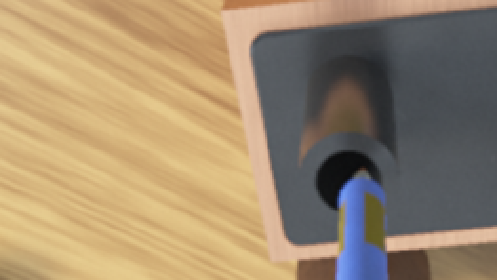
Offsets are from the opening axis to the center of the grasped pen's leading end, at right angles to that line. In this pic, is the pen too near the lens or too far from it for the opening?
Too near
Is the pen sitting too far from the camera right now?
No
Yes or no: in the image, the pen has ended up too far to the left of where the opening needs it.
No
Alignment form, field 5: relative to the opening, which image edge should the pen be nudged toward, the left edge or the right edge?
Left edge
